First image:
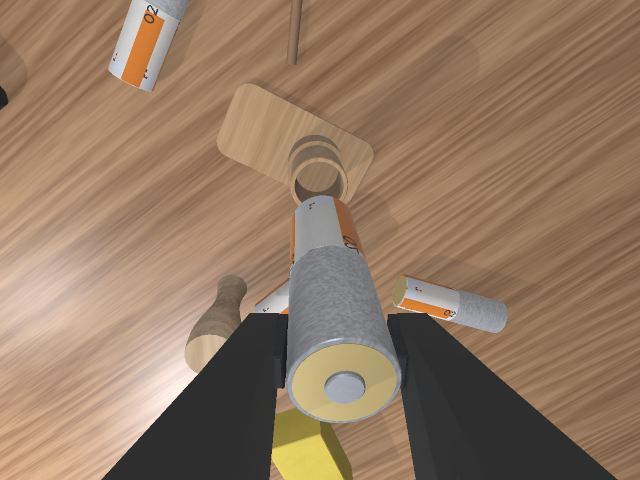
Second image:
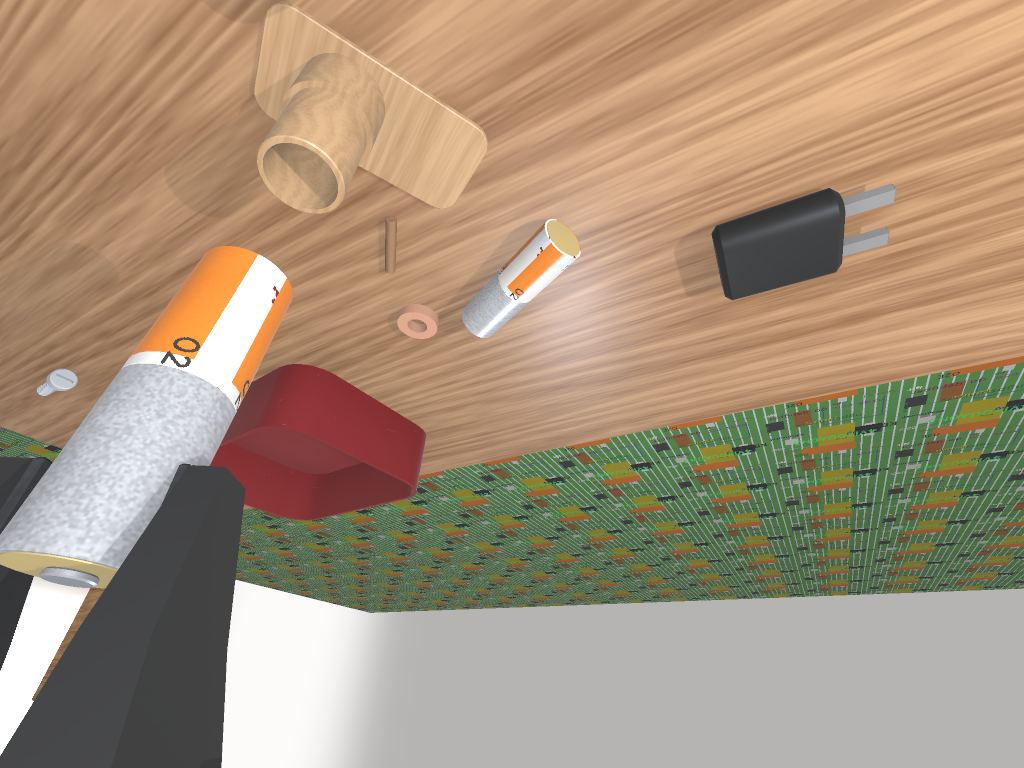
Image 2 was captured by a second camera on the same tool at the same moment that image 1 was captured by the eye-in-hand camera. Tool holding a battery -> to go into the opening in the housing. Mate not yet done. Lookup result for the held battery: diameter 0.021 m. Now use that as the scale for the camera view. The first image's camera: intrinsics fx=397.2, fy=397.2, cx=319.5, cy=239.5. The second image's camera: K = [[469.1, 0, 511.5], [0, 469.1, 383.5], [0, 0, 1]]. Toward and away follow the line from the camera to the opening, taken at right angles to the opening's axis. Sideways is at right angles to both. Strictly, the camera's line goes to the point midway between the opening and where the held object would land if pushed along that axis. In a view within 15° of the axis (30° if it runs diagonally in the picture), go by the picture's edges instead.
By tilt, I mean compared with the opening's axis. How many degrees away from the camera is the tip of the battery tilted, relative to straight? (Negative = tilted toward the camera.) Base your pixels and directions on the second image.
3°
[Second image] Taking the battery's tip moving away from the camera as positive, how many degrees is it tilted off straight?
3°
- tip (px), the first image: (322, 224)
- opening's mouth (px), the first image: (319, 186)
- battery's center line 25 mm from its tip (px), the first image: (327, 261)
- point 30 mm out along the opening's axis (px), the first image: (323, 208)
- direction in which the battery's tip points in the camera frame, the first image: [-0.05, -0.45, 0.89]
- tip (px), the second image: (249, 280)
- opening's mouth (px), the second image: (301, 178)
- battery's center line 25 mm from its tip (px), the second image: (203, 356)
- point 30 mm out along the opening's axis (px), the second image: (266, 242)
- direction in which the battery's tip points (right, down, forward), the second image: [0.05, -0.79, 0.61]
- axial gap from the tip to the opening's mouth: 45.0 mm
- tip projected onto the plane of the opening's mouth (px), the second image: (304, 176)
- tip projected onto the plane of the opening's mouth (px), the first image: (316, 187)
